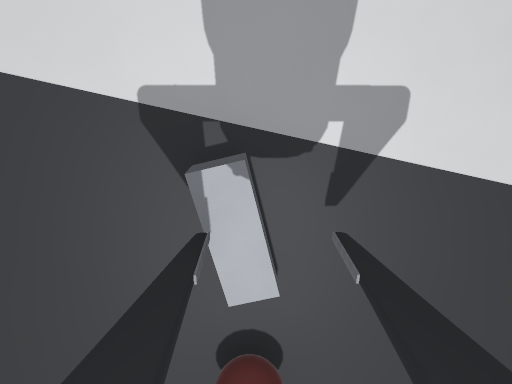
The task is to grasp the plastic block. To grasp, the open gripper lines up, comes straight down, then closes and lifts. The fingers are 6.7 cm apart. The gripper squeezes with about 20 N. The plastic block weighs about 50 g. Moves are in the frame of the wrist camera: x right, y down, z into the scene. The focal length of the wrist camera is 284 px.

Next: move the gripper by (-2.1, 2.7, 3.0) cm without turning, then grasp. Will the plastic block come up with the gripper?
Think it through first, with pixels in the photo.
Open fingertips: (185, 269) and (288, 269)
Their height above the table: 0.4 cm
Way in: clear.
The fingers overlap it by 1.6 cm from their tips.
Width at the pads: 3.2 cm
Once gripped, the pads press on it about 10° from head-on.
Weight: about 50 g
Center of mass: (236, 232), 3.1 cm horizontally from the middle of where it's gripped
The pads can hold that.
Answer: Yes

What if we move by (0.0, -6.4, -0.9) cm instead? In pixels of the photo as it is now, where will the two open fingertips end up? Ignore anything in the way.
(207, 115) and (336, 115)

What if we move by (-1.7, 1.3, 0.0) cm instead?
(179, 258) and (301, 258)

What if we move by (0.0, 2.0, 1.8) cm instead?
(214, 262) and (323, 262)
